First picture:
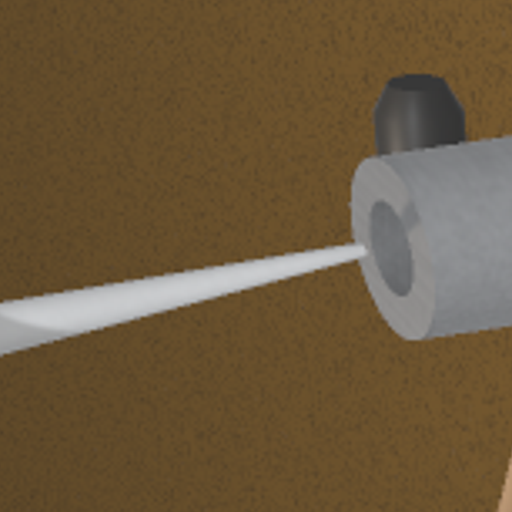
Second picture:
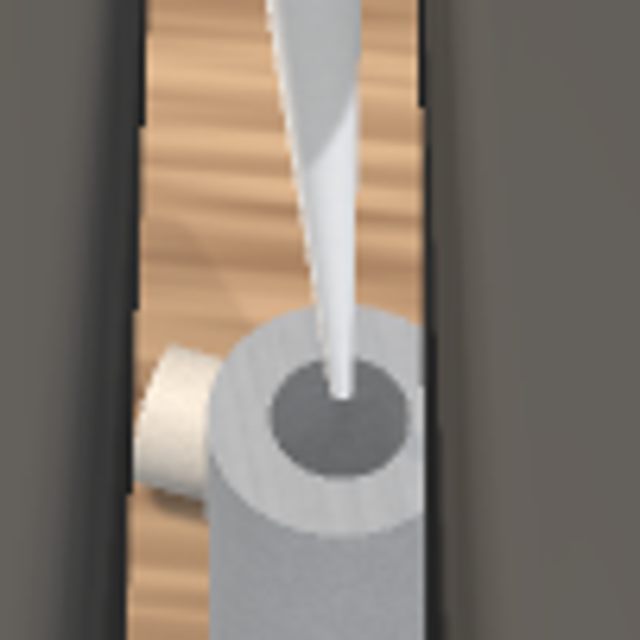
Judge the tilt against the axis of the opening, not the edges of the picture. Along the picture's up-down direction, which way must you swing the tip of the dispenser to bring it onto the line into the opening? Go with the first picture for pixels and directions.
Downward
